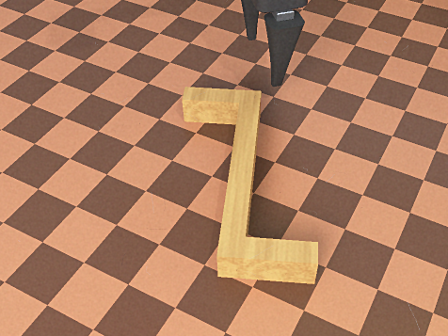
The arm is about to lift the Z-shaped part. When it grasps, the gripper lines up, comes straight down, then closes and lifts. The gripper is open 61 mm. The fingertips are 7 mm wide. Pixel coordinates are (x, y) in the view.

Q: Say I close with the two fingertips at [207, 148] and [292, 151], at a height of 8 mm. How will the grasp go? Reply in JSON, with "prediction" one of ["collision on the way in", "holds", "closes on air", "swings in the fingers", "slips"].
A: {"prediction": "holds"}
